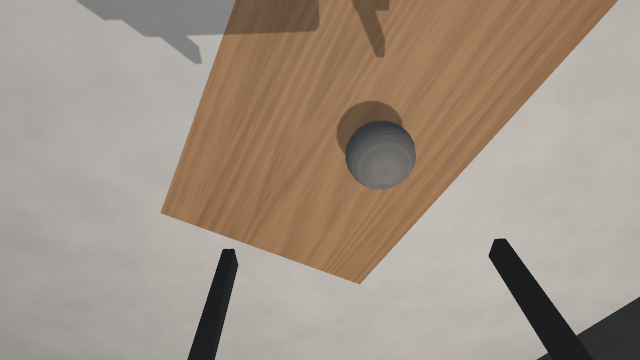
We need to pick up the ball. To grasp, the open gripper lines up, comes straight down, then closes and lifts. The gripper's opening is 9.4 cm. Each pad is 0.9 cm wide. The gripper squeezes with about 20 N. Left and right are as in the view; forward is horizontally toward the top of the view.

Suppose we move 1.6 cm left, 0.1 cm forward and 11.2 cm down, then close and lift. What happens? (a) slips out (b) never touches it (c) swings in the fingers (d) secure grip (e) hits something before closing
e

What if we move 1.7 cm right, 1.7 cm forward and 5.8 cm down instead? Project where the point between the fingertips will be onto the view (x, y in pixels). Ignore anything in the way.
(384, 140)

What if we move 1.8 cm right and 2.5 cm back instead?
(401, 294)
